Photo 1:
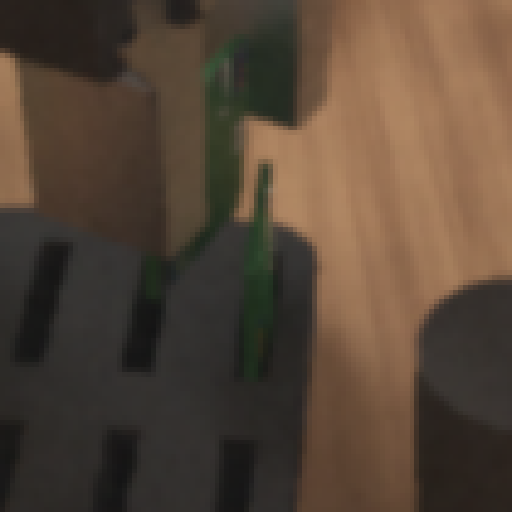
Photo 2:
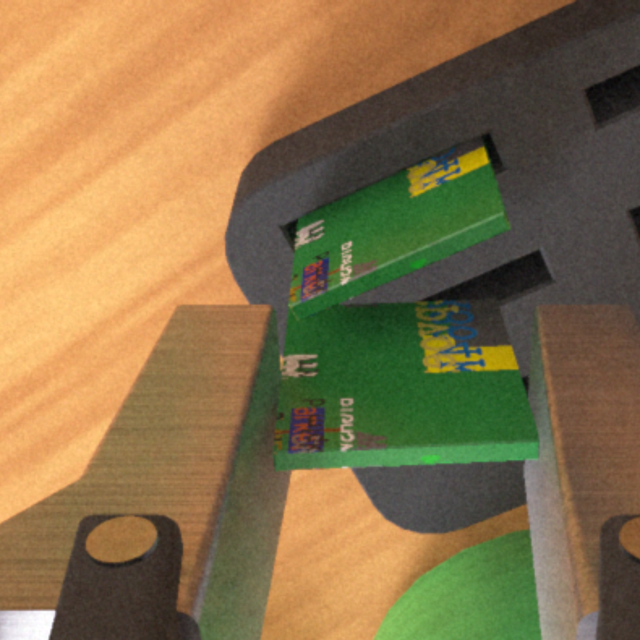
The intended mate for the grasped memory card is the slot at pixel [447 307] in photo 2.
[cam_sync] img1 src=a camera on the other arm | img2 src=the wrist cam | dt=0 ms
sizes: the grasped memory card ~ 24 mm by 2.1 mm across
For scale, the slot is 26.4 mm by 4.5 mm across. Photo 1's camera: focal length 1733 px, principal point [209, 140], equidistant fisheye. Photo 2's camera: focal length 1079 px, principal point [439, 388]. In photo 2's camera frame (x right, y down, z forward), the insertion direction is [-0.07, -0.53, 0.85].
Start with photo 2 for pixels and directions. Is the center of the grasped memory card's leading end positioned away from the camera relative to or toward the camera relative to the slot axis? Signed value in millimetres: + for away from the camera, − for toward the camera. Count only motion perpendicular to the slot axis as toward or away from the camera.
-4.4
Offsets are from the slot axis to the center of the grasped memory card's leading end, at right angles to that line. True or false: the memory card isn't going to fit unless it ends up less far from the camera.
False
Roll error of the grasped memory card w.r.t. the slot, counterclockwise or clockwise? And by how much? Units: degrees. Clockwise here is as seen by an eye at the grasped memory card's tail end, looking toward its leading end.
clockwise, 24°
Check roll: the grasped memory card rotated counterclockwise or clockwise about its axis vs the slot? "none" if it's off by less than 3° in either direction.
clockwise
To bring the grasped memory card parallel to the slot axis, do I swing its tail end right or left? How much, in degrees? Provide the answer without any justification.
left, 1°
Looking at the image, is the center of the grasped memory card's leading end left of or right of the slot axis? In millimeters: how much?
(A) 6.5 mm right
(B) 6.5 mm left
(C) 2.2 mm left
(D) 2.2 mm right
B
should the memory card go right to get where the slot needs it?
yes
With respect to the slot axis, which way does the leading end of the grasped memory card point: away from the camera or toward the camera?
away
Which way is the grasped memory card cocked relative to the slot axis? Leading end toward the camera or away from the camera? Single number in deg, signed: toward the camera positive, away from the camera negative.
-3
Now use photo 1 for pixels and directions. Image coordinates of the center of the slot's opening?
[149, 307]
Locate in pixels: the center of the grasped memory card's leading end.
[194, 250]
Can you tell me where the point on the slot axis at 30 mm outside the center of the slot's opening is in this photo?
[140, 147]
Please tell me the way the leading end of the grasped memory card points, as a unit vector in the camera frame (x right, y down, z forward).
[-0.03, 0.77, 0.64]
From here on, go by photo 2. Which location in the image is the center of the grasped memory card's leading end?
[393, 310]
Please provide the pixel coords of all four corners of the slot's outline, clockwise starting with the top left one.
[344, 334], [540, 250], [553, 280], [360, 362]
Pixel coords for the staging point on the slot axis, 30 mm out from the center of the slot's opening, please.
[470, 445]
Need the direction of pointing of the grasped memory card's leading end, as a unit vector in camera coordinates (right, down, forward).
[-0.08, -0.47, 0.88]
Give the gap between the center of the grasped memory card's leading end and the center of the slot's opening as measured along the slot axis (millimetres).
7.5 mm
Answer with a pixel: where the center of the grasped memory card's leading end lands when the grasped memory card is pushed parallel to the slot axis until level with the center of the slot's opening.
[391, 281]
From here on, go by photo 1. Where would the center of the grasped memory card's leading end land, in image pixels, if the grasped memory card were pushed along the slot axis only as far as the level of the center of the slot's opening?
[196, 288]
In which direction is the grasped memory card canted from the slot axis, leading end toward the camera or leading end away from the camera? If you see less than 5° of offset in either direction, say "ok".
ok
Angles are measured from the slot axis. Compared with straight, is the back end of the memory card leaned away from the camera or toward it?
Toward the camera
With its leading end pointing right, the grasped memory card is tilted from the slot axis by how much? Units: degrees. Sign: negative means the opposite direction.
-2
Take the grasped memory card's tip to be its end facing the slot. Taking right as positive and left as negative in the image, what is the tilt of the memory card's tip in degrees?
-2°
